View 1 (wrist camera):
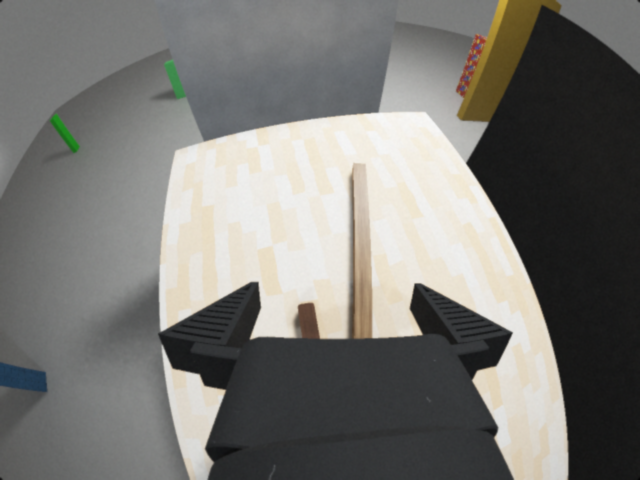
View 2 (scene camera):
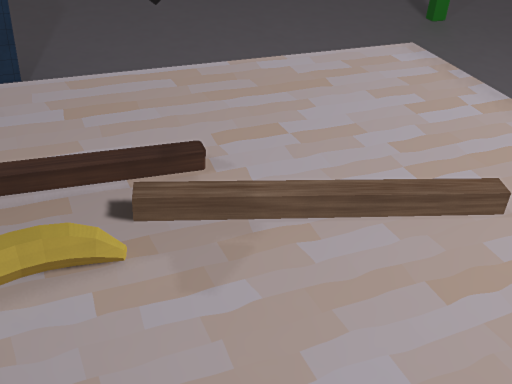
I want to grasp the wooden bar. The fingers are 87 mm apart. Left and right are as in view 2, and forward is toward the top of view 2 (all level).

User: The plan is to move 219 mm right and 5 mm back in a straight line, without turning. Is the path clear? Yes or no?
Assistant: Yes
